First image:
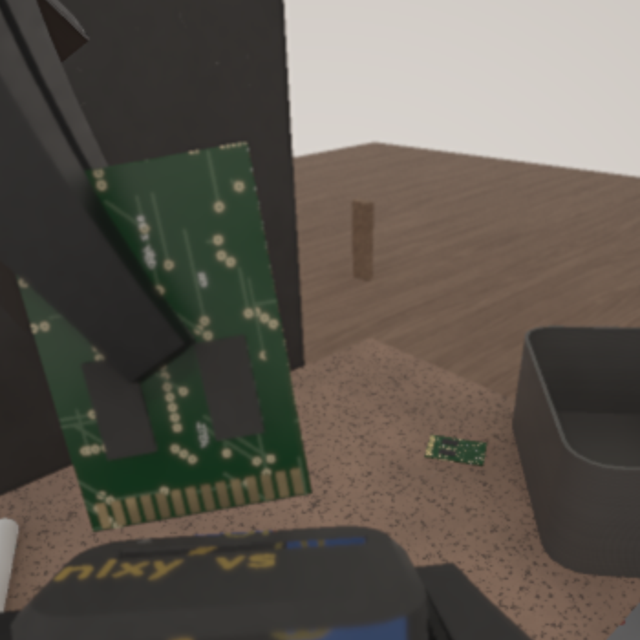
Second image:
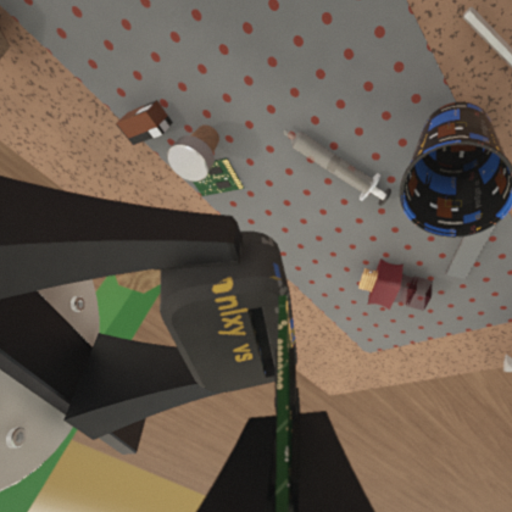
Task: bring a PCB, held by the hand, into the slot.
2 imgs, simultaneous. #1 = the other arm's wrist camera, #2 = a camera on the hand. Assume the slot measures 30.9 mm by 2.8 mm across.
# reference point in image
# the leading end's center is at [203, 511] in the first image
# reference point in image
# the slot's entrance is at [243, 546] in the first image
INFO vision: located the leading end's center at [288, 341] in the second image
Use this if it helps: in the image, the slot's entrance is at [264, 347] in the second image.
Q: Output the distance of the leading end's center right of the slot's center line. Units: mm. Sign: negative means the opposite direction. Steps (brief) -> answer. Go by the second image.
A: Leading end at [288, 341], slot at [264, 347]
Gap along the axis ≈ 3.3 mm
Pushed straight in, it lands at [285, 329]
Its miss has a component of 24.6 px right
Scale that way ≈ 4.28 px/mm
Offset = 24.6 / 4.28 = 5.7 mm
=> +5.7
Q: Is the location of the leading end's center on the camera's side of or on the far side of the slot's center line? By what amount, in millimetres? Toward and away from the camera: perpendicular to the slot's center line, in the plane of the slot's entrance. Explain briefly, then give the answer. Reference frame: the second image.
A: The second image: leading end at [288, 341], slot at [264, 347]
The first image: leading end at [203, 511], slot at [243, 546]
Let g be the gap along the axis, d the offset away from the second image's camera, and s the offset to the right in the second image
s ≈ 5.7 mm
In the second image it looks -0.4 mm out along the axis: 0.84 g + 0.54 d - 0.02 s = -0.4
In the first image it looks -4.9 mm across the axis (right is positive): 0.99 d + 0.11 s = -4.9
Solving: g = 3.2 mm, d = -5.6 mm
=> camera's side, 5.6 mm
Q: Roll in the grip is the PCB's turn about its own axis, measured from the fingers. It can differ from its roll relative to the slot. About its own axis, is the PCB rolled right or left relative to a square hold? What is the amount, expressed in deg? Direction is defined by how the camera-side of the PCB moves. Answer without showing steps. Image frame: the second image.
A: 0 degrees
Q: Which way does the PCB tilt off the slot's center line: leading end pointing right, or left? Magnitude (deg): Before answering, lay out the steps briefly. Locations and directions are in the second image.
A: Leading end at [288, 341]
30 mm back along its center line: [289, 472]
If it were straight, that would be at [316, 474]
The difference has a component of 26.4 px left
At about 5.63 px/mm, that's 26.4 / 5.63 = 4.7 mm
Its tail end leans asin(4.7 / 30) = 9° that way, so its leading end points right
=> right, 9 degrees
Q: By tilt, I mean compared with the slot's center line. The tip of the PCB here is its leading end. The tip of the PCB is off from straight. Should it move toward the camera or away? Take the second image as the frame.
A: toward
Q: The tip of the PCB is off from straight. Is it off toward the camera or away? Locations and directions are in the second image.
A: away
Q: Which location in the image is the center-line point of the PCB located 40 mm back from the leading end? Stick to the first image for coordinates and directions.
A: [128, 202]
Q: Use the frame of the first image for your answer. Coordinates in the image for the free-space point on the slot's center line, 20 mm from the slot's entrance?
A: [232, 388]
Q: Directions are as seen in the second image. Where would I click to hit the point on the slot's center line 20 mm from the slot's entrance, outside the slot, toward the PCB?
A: [277, 425]
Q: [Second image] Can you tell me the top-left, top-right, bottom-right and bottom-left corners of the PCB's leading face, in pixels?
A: [278, 294], [286, 294], [296, 377], [289, 378]
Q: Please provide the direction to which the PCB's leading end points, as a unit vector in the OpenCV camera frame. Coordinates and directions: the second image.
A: [-0.11, -0.69, 0.71]
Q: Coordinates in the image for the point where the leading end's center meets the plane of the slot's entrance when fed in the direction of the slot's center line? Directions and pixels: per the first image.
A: [205, 534]
